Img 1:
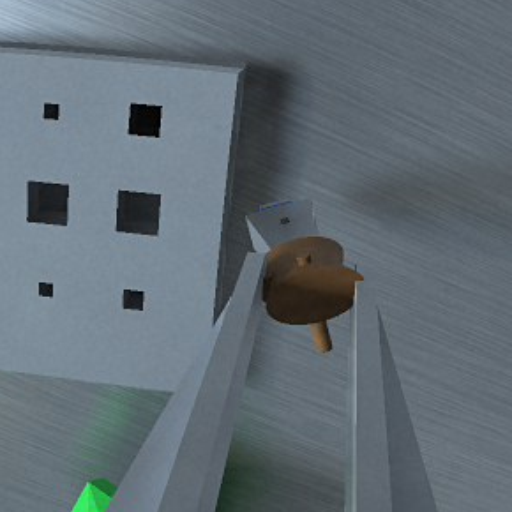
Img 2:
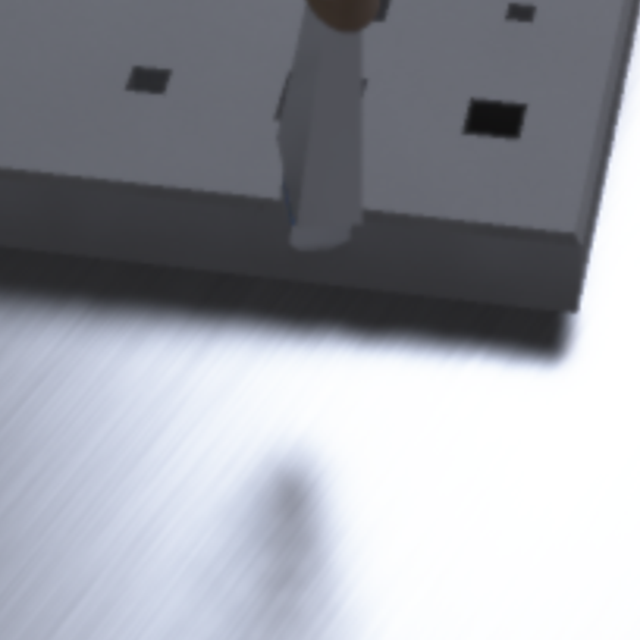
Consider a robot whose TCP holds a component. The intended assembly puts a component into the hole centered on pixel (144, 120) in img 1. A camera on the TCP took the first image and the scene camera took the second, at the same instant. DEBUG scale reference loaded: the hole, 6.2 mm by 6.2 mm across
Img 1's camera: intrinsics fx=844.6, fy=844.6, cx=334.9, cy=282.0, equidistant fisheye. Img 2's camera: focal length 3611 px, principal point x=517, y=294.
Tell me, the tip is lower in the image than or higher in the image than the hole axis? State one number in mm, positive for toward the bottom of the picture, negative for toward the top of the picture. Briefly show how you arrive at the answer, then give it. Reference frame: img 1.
Tip at x=277, y=213, hole at x=144, y=120
Gap along the axis ≈ 4.5 mm
Pushed straight in, it lands at x=277, y=207
Its miss has a component of 90.2 px toward the bottom of the picture
Scale that way ≈ 4.99 px/mm
Offset = 90.2 / 4.99 = 18.1 mm
So: 18.1
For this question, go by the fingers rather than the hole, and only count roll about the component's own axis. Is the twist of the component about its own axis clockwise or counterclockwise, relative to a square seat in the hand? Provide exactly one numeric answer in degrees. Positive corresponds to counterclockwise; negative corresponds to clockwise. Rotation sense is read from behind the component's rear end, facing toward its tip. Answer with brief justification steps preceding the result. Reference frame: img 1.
Across its tip, its midline runs from x=269, y=215 to x=285, y=211
Square in the fingers, that would run from x=269, y=213 to x=285, y=214
So it's rolled about 20° counterclockwise
So: 20
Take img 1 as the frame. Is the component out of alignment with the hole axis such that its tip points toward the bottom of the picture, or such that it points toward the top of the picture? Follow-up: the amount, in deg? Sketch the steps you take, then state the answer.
Tip at x=277, y=213
50 mm back along its center line: x=312, y=289
If it were straight, that would be at x=270, y=321
The difference has a component of 29.8 px toward the top of the picture
At about 6.75 px/mm, that's 29.8 / 6.75 = 4.4 mm
Its rear end leans asin(4.4 / 50) = 5° that way, so its tip points toward the bottom of the picture
So: 5 degrees down
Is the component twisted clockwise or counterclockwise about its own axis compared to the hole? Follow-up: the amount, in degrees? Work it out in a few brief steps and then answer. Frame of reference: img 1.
Across its tip, its midline runs from x=269, y=215 to x=285, y=211
Matched to the hole, that would run from x=269, y=213 to x=285, y=214
So it's rolled about 21° counterclockwise
So: 21 degrees counterclockwise
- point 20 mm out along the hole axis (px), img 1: x=124, y=142
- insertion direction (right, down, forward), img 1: [-0.04, -0.37, 0.93]
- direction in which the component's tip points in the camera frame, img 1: [-0.16, -0.28, 0.95]
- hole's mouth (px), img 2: x=494, y=118
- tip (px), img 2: x=312, y=239
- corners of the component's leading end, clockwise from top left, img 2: x=295, y=229, x=324, y=227, x=329, y=249, x=300, y=251
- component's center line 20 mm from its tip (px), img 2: x=326, y=101
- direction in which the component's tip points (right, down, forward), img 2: [-0.11, 0.66, 0.75]
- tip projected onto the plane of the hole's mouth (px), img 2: x=313, y=272
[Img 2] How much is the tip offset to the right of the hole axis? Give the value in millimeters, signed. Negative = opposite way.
-18.9
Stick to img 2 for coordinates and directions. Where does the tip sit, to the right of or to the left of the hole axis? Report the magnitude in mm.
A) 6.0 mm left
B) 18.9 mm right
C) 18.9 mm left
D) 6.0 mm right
C
